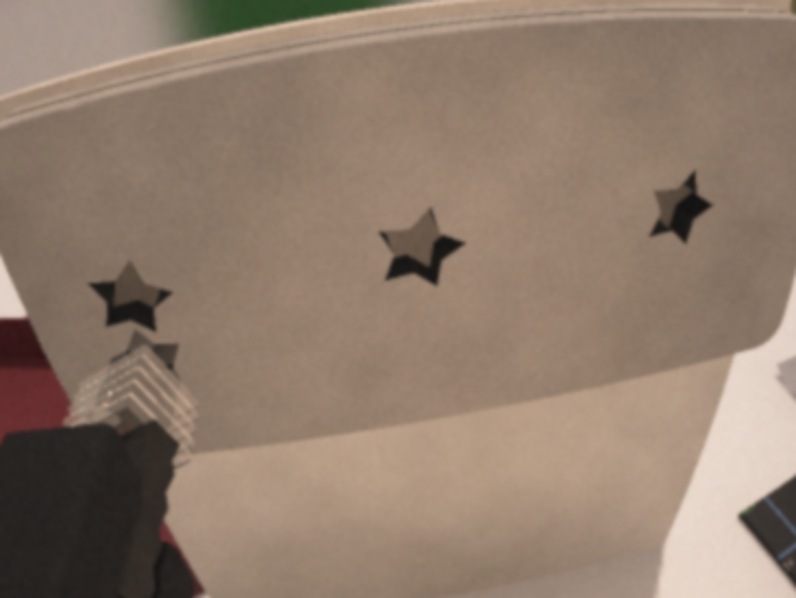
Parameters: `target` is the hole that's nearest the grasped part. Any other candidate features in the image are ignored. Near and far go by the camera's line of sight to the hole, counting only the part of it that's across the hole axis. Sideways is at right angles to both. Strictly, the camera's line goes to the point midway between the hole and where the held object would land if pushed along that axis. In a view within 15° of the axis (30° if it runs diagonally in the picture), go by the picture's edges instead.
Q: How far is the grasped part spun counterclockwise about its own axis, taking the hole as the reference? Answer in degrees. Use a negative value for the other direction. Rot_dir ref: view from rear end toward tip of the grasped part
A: 22

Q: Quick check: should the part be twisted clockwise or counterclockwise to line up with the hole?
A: clockwise

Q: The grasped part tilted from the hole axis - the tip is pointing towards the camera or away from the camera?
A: Away

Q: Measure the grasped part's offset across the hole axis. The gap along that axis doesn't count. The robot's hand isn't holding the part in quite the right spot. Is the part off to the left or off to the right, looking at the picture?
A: It's off to the right.

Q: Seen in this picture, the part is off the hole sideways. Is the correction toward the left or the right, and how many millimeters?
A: Toward the left, 6.0 mm

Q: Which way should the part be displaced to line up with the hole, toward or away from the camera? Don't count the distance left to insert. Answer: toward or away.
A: toward

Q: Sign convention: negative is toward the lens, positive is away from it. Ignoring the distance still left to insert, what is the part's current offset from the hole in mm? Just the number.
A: 3.5
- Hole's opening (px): (130, 299)
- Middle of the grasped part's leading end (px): (149, 359)
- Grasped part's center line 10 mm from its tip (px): (137, 398)
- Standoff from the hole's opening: 9.0 mm
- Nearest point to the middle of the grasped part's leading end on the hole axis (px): (118, 331)
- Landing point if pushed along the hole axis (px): (158, 326)
